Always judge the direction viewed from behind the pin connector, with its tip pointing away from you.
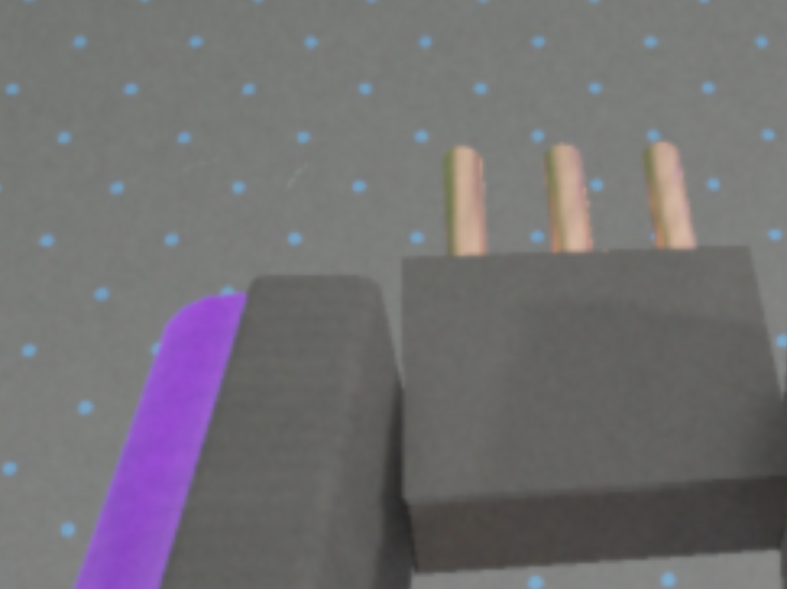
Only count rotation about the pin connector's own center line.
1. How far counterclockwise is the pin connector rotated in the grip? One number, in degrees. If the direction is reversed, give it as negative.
-4
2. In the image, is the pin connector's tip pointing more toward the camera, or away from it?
Away
